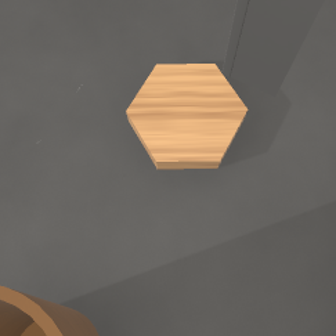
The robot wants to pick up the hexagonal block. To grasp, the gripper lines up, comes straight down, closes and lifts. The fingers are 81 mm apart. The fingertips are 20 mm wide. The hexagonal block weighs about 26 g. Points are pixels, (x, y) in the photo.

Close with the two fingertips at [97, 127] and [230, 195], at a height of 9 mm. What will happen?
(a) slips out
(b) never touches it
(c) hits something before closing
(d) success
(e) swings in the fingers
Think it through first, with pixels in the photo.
Way in: clear.
The fingers overlap it by 6 mm from their tips.
They meet a corner or a slope.
That's too steep for friction to hold.
Answer: a
